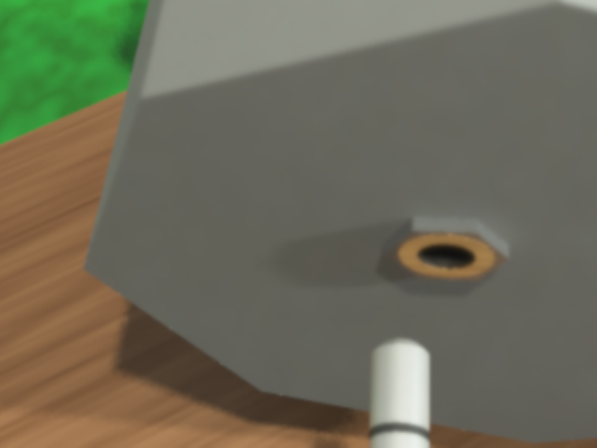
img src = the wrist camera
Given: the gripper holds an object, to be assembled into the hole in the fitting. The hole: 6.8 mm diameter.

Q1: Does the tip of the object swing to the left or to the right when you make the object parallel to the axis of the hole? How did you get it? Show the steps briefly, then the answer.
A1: Tip at [400, 347]
10 mm back along its center line: [399, 443]
If it were straight, that would be at [395, 444]
The difference has a component of 3.3 px to the right
At about 9.54 px/mm, that's 3.3 / 9.54 = 0.3 mm
Its back end leans asin(0.3 / 10) = 2° that way, so its tip points to the left
Answer: Right
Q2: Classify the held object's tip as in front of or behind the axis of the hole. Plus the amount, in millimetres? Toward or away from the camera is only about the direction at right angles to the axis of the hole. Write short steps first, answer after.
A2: Tip at [400, 347], hole at [446, 256]
Gap along the axis ≈ 9.3 mm
Pushed straight in, it lands at [404, 266]
Its miss has a component of 12.1 px away from the viewer
Scale that way ≈ 3.77 px/mm
Offset = 12.1 / 3.77 = 3.2 mm
Answer: 3.2 mm behind
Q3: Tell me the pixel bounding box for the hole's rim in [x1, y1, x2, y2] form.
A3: [416, 243, 475, 269]
